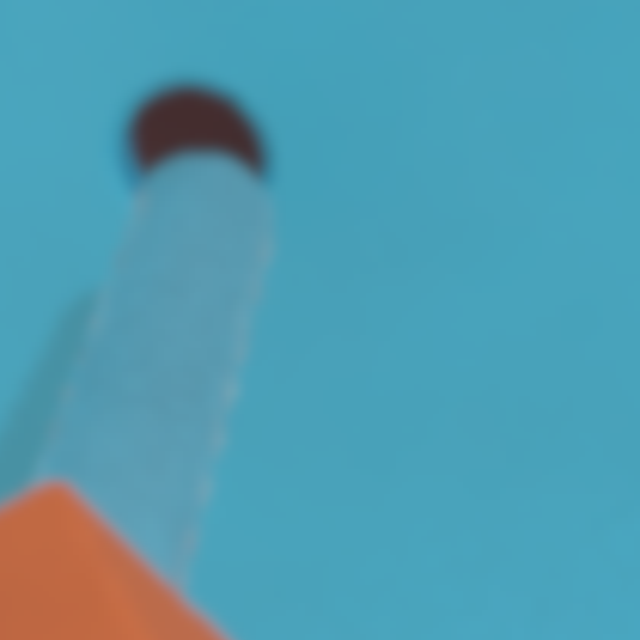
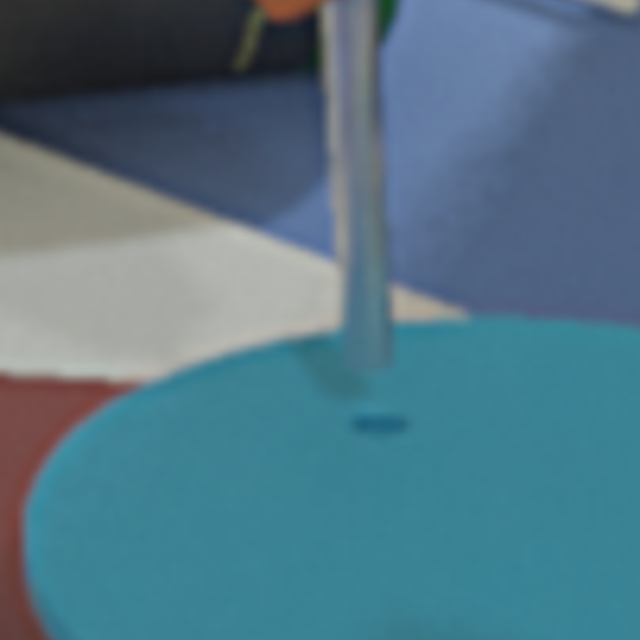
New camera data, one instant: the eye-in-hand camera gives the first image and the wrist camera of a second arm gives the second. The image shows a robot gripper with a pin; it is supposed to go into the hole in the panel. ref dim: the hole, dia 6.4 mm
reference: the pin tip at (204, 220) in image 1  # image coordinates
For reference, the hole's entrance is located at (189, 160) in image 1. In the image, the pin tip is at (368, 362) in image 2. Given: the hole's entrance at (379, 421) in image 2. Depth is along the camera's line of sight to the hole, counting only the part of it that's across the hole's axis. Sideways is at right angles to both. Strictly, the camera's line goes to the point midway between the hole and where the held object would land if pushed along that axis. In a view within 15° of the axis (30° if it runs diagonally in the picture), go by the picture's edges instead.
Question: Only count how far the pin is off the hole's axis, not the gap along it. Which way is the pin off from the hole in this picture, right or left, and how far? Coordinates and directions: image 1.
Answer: Right, 1.7 mm
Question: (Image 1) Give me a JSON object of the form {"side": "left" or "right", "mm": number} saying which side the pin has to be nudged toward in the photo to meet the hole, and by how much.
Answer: {"side": "left", "mm": 1.7}
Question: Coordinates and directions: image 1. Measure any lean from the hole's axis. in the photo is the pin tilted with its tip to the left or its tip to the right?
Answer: left
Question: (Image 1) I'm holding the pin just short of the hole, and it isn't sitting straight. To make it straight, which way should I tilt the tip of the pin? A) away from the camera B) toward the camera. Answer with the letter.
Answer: A
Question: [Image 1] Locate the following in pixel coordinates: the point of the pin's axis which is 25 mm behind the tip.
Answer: (120, 490)
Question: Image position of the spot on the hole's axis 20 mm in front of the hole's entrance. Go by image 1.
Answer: (107, 308)
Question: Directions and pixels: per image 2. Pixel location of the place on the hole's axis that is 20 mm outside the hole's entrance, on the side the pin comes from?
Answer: (385, 257)
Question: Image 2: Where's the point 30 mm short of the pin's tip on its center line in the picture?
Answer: (355, 107)
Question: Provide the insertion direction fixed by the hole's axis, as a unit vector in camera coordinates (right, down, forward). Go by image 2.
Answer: [-0.04, 0.94, 0.33]
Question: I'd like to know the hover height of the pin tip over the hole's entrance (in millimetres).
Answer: 7.7 mm
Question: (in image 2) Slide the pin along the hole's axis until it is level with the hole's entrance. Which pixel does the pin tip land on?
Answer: (366, 424)
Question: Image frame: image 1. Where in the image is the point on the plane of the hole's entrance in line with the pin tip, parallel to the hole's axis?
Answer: (230, 168)
